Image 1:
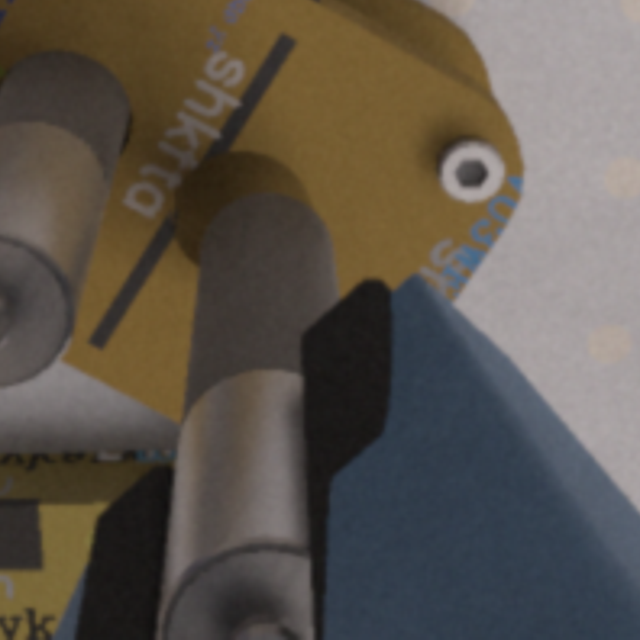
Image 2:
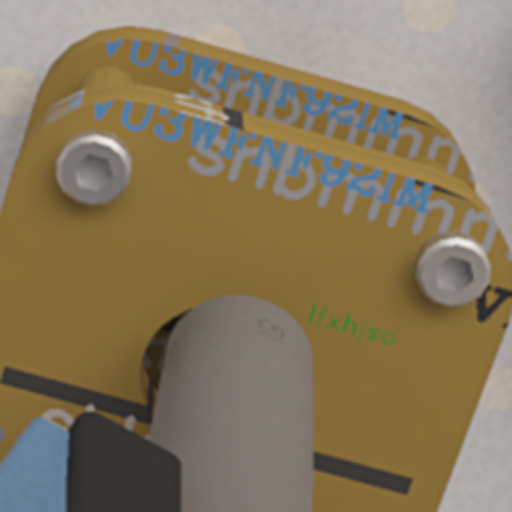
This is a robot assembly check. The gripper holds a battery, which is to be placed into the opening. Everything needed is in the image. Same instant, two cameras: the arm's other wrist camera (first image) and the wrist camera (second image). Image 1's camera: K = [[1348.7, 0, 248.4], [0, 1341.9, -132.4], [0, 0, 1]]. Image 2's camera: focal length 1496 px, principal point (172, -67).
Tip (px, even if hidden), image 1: (267, 254)
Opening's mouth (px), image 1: (241, 216)
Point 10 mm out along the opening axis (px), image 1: (238, 280)
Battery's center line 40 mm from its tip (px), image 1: (268, 587)
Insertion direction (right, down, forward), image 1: [0.01, -0.21, 0.98]
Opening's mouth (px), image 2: (217, 376)
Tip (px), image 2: (239, 359)
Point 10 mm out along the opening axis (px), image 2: (220, 451)
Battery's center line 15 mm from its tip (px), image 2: (227, 483)
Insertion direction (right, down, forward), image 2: [0.01, -0.21, 0.98]
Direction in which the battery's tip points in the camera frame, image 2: [0.09, -0.23, 0.97]
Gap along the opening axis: 2 mm
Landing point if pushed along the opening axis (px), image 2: (238, 344)
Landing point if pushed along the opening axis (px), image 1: (267, 240)
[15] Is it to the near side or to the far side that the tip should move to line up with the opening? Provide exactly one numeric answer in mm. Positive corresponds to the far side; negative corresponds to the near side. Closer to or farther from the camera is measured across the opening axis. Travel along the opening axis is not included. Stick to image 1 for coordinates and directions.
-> -2
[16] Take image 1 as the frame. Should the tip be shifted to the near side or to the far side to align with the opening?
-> Near side
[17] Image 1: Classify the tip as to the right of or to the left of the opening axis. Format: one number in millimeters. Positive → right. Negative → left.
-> 2
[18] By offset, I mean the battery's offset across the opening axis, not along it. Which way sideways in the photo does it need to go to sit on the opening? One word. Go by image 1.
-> left
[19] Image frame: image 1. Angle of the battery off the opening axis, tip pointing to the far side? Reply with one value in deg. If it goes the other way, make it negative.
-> 4.8
